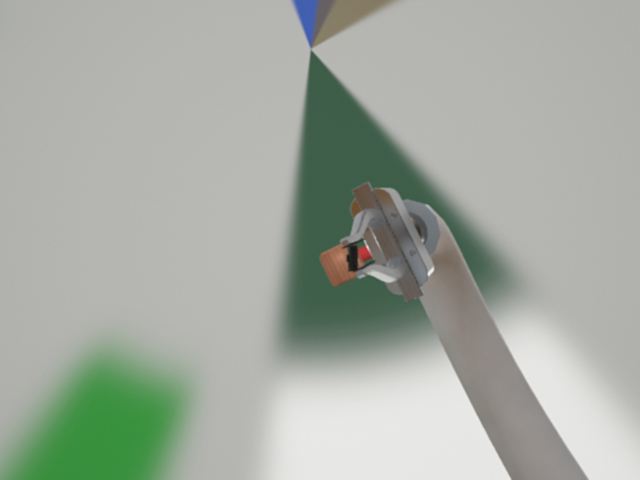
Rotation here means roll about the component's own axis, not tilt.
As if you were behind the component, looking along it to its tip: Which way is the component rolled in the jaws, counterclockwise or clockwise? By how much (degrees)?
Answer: Counterclockwise, 25 deg

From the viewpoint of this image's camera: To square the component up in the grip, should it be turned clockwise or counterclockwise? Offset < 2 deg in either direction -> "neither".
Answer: Counterclockwise
